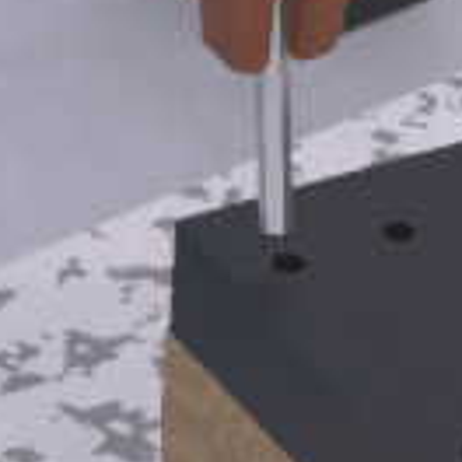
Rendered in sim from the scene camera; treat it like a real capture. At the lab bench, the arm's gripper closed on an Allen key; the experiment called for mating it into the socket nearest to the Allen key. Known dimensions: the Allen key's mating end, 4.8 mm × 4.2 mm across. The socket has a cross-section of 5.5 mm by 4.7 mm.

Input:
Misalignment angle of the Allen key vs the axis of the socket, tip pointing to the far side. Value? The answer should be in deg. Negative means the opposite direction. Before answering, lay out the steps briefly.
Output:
Tip at (275, 229)
20 mm back along its center line: (272, 101)
If it were straight, that would be at (285, 109)
The difference has a component of 8.8 px to the far side
At about 3.77 px/mm, that's 8.8 / 3.77 = 2.3 mm
Its back end leans asin(2.3 / 20) = 7° that way, so its tip points to the near side
Final answer: -7
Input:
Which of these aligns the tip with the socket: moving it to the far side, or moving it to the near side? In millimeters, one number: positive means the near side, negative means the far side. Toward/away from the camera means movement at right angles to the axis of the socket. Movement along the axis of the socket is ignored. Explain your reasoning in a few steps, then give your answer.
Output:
Tip at (275, 229), socket at (288, 263)
Gap along the axis ≈ 5.6 mm
Pushed straight in, it lands at (273, 261)
Its miss has a component of 0.3 px to the far side
Scale that way ≈ 3.89 px/mm
Offset = 0.3 / 3.89 = 0.1 mm
Final answer: 0.1
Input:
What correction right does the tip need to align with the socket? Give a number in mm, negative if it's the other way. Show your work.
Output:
Tip at (275, 229), socket at (288, 263)
Gap along the axis ≈ 5.6 mm
Pushed straight in, it lands at (273, 261)
Its miss has a component of 15.0 px left
Scale that way ≈ 6.92 px/mm
Offset = 15.0 / 6.92 = 2.2 mm
Final answer: 2.2
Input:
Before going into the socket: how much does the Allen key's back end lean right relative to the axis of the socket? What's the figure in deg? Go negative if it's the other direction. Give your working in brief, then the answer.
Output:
Tip at (275, 229)
20 mm back along its center line: (272, 101)
If it were straight, that would be at (285, 109)
The difference has a component of 13.4 px left
At about 7.13 px/mm, that's 13.4 / 7.13 = 1.9 mm
Its back end leans asin(1.9 / 20) = 5° that way, so its tip points right
Final answer: -5
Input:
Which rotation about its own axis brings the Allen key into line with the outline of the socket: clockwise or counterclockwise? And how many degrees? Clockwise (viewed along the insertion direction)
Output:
Can't tell exactly from this view: somewhere between 26° clockwise and 18° counterclockwise. A closer look or another angle would help.
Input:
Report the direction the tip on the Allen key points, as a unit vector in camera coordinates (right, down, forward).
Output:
[0.01, 0.83, 0.55]
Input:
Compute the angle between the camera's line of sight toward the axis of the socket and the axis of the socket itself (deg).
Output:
56°
